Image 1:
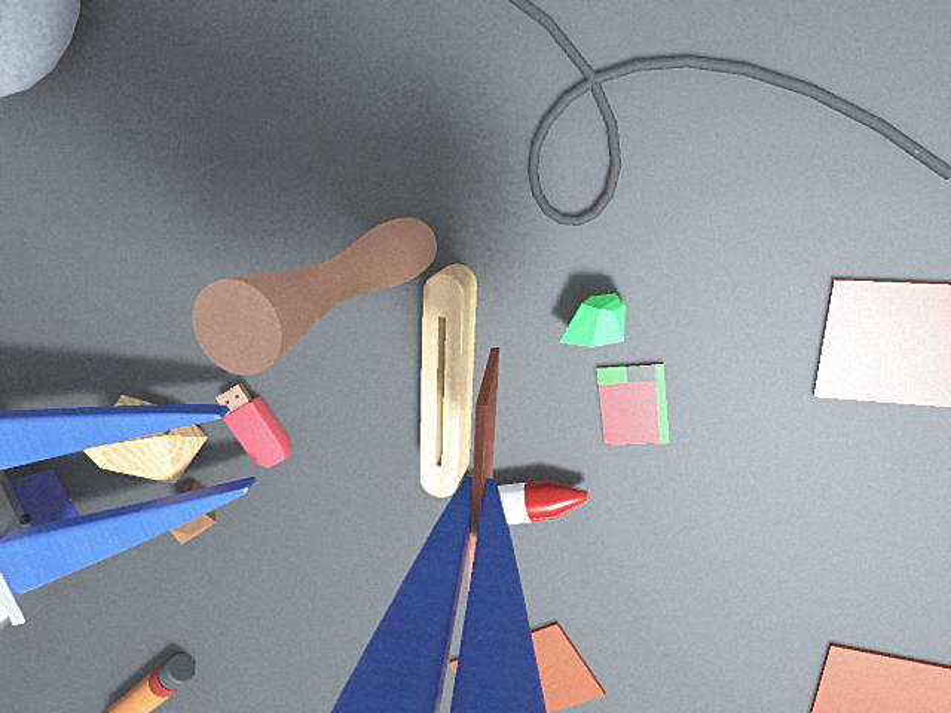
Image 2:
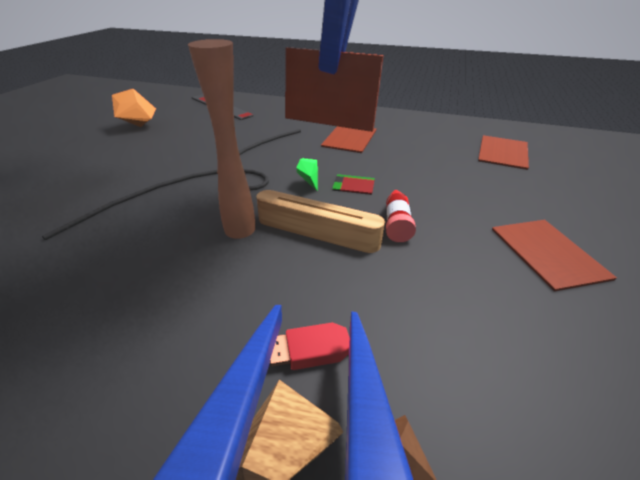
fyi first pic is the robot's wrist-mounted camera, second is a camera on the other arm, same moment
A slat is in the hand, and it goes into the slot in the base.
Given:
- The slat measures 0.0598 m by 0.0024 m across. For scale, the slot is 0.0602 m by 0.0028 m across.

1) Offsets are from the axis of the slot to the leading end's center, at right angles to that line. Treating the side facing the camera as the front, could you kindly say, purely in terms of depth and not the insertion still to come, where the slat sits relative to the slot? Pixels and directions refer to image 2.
Behind it
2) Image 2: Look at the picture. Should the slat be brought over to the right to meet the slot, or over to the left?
left
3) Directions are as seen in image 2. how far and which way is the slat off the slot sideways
5 mm right
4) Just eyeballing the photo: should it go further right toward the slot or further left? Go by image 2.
It should go further left.
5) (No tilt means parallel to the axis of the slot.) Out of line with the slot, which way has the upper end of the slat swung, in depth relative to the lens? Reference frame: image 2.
Away from the lens
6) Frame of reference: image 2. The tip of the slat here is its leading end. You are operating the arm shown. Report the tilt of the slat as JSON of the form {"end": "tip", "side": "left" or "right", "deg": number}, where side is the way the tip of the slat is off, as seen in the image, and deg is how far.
{"end": "tip", "side": "left", "deg": 2}
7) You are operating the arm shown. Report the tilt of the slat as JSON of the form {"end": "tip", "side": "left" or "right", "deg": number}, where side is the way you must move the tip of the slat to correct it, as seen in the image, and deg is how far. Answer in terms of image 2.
{"end": "tip", "side": "right", "deg": 2}
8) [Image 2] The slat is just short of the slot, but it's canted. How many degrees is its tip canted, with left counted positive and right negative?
+2°
